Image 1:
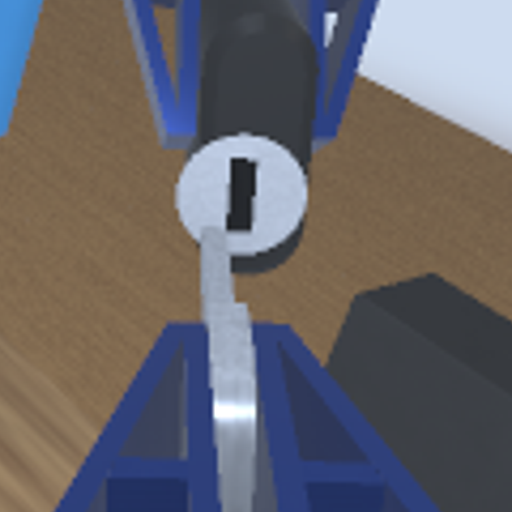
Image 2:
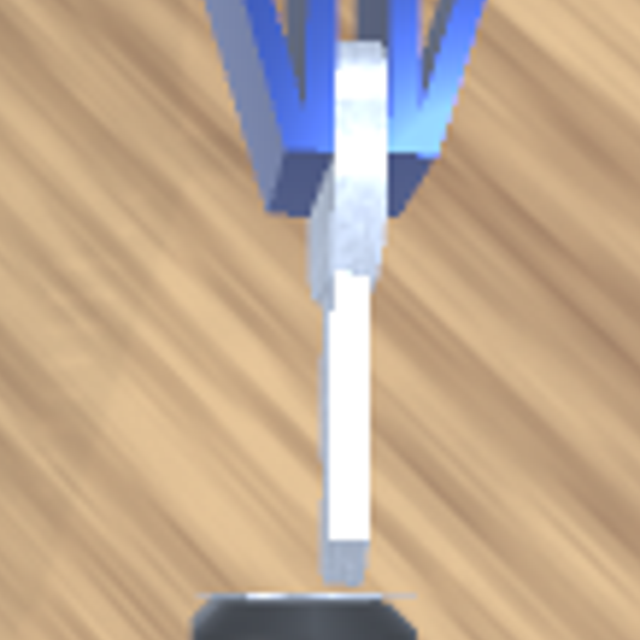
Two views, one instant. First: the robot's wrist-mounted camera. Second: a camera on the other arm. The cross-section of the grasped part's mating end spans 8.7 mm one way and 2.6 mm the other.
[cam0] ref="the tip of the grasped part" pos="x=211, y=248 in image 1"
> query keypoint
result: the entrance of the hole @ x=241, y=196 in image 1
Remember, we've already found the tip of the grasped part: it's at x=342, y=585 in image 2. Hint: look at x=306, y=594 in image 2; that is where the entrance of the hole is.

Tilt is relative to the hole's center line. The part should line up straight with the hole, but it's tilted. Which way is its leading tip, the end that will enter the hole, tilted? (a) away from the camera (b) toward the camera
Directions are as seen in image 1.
b

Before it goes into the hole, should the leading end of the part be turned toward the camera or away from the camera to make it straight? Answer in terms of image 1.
away

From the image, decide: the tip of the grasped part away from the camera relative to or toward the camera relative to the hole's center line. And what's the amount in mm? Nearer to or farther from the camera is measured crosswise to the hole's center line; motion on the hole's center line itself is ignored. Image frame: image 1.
5.7 mm away

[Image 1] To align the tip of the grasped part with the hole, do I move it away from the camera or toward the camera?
Toward

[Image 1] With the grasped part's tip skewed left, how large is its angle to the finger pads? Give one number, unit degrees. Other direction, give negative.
0.0
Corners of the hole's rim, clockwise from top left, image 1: x=231, y=158, x=257, y=159, x=251, y=232, x=225, y=231
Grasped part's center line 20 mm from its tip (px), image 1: x=219, y=348
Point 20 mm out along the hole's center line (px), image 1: x=260, y=280
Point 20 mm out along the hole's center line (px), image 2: x=304, y=298
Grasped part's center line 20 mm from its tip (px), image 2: x=344, y=309
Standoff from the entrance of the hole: 0.5 mm
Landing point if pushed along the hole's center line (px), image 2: x=342, y=592
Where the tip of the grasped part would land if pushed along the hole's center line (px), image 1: x=211, y=246
